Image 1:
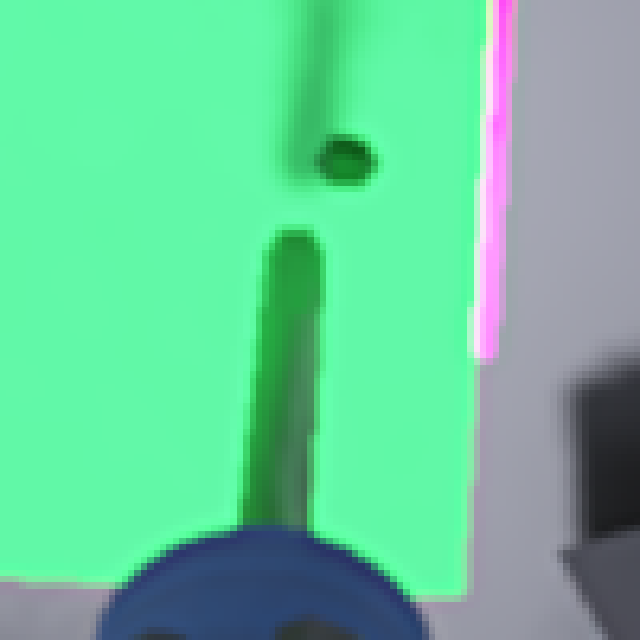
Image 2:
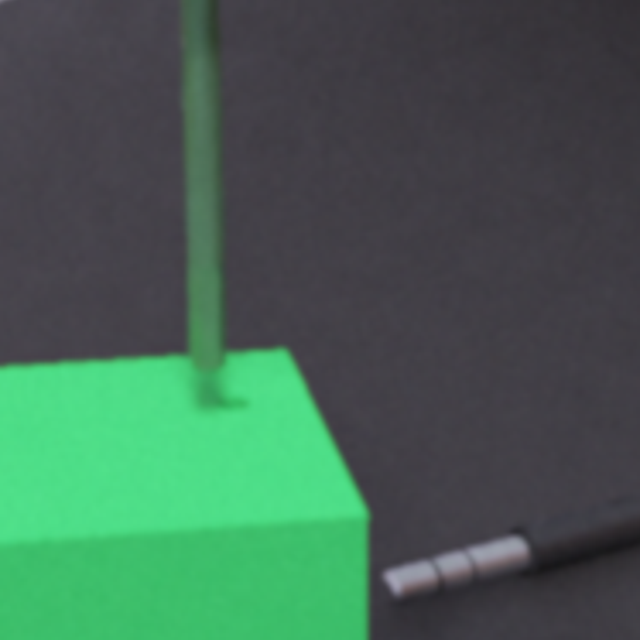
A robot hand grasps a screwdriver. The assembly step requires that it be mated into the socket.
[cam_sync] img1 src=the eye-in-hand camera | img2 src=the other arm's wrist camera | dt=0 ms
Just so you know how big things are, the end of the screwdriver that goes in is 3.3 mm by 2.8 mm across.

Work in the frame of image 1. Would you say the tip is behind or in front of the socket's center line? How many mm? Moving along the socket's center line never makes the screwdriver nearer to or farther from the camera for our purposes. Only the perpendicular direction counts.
Behind, 2.9 mm
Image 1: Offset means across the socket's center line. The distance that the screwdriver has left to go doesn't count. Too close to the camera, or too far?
Too far.
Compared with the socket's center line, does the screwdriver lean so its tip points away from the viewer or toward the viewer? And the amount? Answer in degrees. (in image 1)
Away, 1 deg
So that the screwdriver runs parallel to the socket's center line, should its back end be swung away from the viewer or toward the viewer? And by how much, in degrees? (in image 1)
Away, 1 deg
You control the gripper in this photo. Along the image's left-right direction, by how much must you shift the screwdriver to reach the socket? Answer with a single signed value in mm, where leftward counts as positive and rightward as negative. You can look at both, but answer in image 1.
-2.4 mm
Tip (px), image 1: [295, 250]
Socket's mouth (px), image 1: [347, 162]
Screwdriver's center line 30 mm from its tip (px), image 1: [271, 562]
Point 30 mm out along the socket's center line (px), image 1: [336, 458]
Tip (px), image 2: [208, 367]
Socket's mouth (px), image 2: [232, 403]
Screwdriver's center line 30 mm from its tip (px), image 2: [201, 36]
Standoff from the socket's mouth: 4.8 mm
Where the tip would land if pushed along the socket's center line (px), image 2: [210, 416]
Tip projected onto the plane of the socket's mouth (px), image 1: [298, 209]
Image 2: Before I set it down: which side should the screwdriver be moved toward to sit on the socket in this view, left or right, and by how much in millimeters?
Right, 2.1 millimeters
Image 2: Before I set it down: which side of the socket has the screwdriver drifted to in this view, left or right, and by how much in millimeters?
Left, 2.1 millimeters
